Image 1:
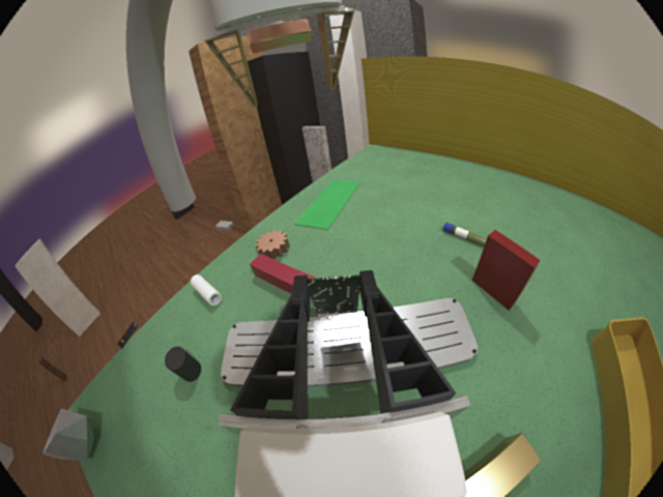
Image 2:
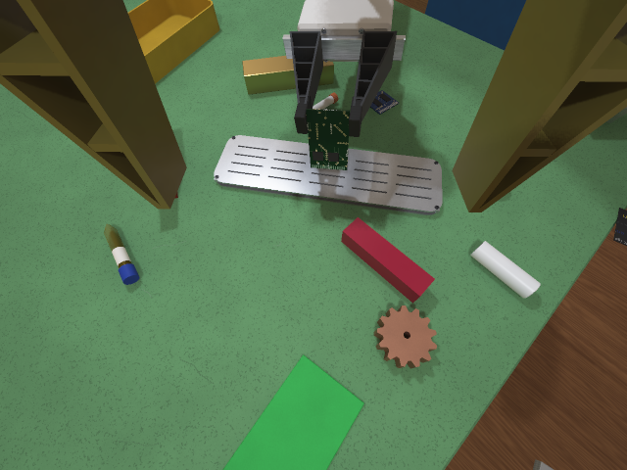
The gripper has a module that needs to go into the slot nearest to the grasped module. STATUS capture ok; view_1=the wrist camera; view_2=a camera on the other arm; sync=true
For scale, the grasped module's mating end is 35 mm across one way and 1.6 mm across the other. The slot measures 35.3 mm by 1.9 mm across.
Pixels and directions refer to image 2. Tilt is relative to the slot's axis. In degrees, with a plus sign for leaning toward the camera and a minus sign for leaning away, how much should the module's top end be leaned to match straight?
+10°
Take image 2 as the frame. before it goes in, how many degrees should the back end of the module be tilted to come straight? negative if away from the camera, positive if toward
+10°
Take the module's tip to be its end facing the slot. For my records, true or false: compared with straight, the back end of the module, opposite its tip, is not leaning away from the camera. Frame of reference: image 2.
False
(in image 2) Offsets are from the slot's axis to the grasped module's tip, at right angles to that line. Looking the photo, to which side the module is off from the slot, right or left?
Right
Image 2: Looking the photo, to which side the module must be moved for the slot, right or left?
Left
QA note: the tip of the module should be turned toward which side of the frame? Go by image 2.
Left
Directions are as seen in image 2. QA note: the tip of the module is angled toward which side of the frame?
Right
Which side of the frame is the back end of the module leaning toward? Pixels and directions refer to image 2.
Left
